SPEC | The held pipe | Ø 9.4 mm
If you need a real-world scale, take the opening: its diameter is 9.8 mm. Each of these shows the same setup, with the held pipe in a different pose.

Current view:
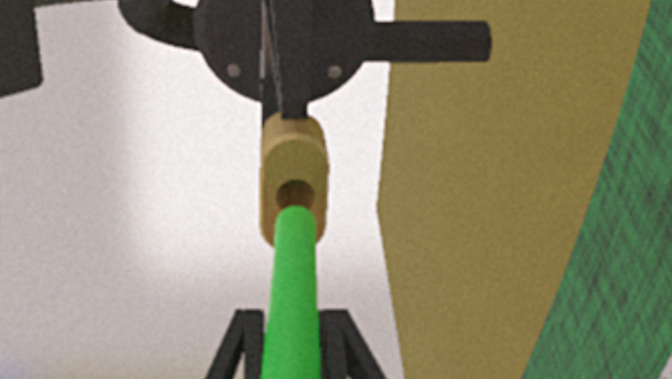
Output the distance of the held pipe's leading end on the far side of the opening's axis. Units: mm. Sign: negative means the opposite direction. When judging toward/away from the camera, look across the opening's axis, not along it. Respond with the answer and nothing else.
2.0
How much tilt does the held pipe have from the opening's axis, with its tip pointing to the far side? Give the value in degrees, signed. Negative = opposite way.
5
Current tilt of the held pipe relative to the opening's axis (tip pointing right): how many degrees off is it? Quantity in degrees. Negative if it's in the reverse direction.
2
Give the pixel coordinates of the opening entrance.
(295, 197)

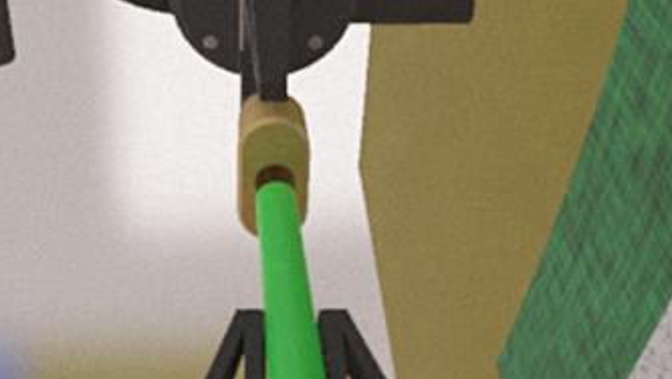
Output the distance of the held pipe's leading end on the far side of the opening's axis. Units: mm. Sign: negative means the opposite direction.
1.6
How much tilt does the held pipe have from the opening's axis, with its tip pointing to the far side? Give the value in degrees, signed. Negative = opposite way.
0
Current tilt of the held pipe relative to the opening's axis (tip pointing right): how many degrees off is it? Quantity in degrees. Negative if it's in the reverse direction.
-1
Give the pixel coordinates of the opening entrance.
(275, 182)

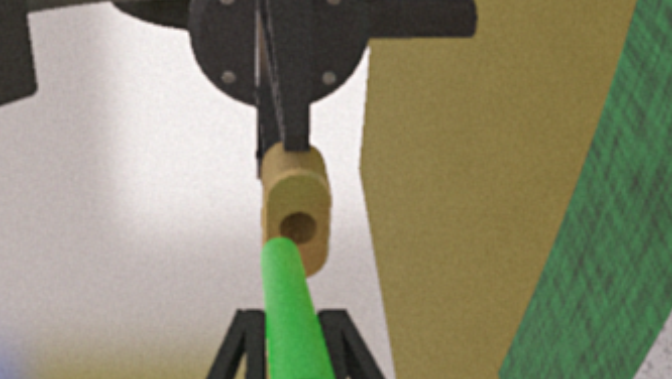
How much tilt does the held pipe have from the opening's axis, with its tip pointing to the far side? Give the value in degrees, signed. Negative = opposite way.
19
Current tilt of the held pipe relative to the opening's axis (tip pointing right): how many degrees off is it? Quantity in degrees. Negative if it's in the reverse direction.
-2
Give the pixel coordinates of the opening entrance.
(298, 228)

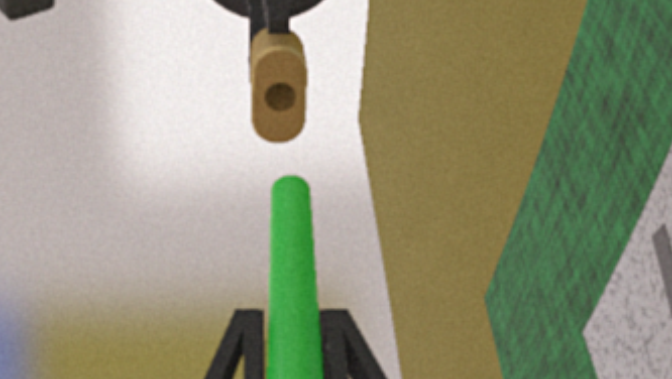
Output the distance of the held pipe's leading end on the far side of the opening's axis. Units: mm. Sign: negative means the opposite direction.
-5.1
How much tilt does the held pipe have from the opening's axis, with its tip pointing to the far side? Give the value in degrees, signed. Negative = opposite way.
1
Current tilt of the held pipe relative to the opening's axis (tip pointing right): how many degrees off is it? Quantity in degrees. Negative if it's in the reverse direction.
2
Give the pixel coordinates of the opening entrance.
(280, 97)

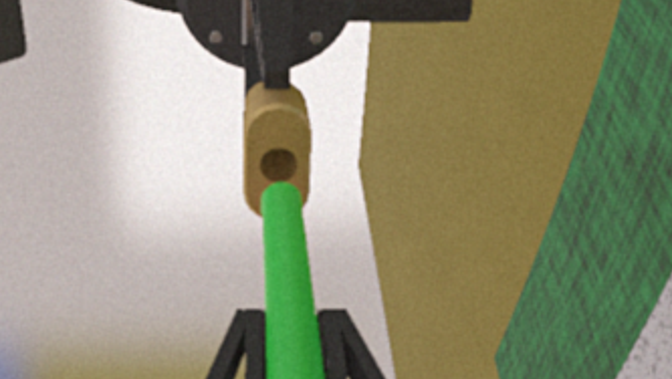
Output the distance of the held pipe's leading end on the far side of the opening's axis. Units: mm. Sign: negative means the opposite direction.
0.0
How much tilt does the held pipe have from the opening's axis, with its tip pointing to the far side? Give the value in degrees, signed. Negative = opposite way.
0
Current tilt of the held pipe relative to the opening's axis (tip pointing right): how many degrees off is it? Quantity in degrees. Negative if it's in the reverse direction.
0
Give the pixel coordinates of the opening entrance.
(278, 165)

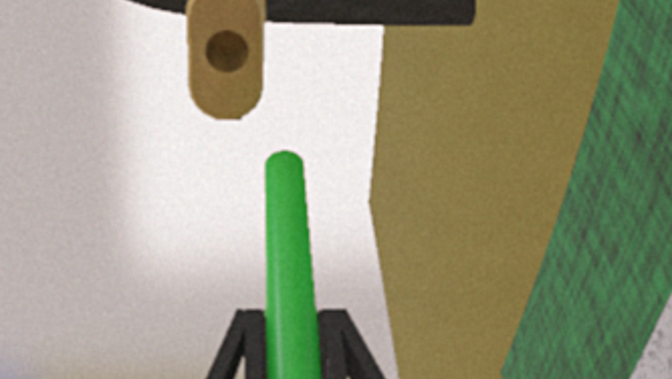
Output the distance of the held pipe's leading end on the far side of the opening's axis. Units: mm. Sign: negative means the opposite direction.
24.3
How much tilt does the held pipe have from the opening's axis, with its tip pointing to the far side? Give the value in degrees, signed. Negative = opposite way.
-16
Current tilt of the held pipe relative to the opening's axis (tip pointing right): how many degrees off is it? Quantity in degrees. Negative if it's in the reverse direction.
-1
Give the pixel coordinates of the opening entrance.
(226, 51)

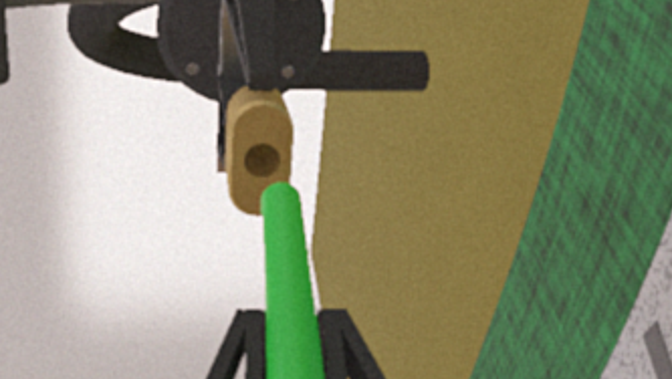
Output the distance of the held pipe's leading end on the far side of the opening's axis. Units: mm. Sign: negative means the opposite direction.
-0.2
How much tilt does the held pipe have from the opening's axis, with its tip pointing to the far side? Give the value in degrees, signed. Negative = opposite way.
-6
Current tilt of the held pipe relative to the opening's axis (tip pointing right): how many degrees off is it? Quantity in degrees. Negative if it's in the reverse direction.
4
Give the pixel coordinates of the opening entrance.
(262, 160)
